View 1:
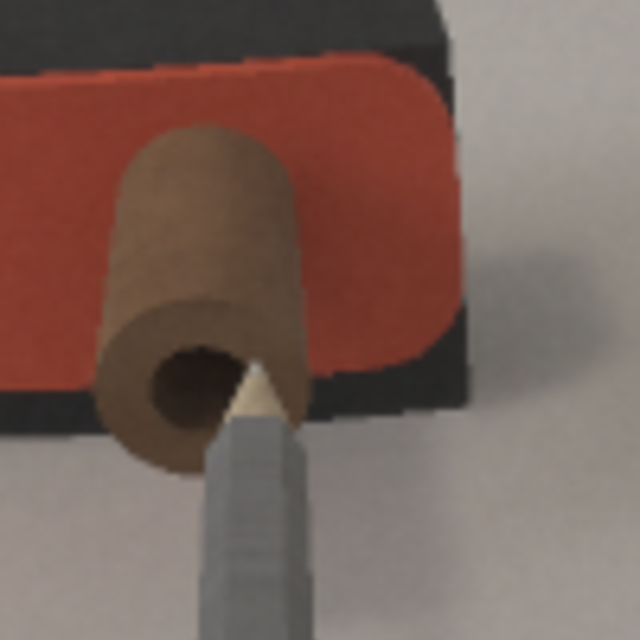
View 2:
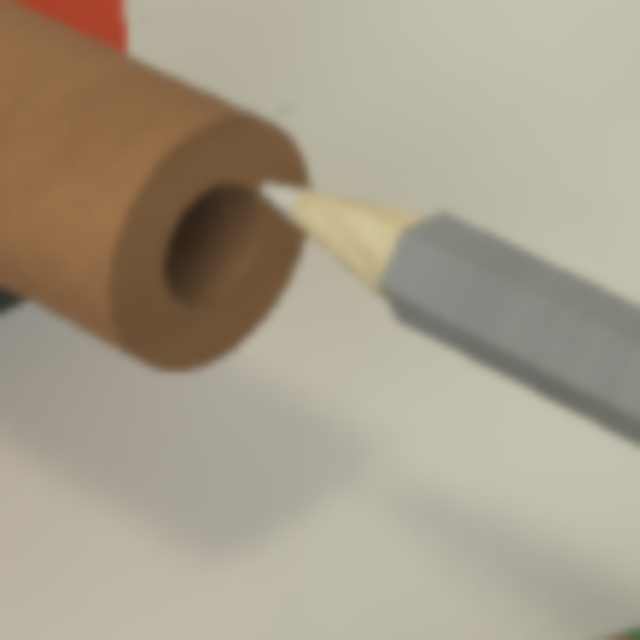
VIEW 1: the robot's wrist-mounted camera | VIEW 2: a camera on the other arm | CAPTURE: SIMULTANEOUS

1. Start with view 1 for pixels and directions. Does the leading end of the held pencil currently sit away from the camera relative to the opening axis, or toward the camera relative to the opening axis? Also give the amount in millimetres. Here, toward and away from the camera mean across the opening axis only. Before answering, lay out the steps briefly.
View 1: leading end at (255, 363), opening at (201, 390)
View 2: leading end at (265, 188), opening at (213, 245)
Let g be the gap along the axis, d the offset away from view 1's camera, and s the offset to the right in view 1
s ≈ 5.0 mm
In view 1 it looks -2.7 mm out along the axis: 0.5 g + 0.86 d - 0.02 s = -2.7
In view 2 it looks 1.5 mm out along the axis: 0.76 g + 0.39 d + 0.51 s = 1.5
Solving: g = 0.2 mm, d = -3.2 mm
Answer: toward, 3.2 mm
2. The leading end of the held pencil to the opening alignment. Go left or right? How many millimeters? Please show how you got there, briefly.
Leading end at (255, 363), opening at (201, 390)
Gap along the axis ≈ 0.1 mm
Pushed straight in, it lands at (255, 362)
Its miss has a component of 54.1 px right
Scale that way ≈ 10.85 px/mm
Offset = 54.1 / 10.85 = 5.0 mm
Answer: left, 5.0 mm
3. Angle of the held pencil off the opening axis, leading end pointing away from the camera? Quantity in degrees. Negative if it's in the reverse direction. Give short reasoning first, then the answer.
Leading end at (255, 363)
30 mm back along its center line: (255, 542)
If it were straight, that would be at (261, 541)
The difference has a component of 0.7 px away from the camera
At about 9.91 px/mm, that's 0.7 / 9.91 = 0.1 mm
Its rear end leans asin(0.1 / 30) = 0° that way
Answer: 0
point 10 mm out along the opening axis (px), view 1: (200, 445)
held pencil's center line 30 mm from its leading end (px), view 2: (569, 340)
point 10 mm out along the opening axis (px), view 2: (309, 294)
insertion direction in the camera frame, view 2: [-0.75, -0.32, 0.57]
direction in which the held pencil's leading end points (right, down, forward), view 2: [-0.74, -0.33, 0.58]
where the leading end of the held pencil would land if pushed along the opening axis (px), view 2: (264, 187)
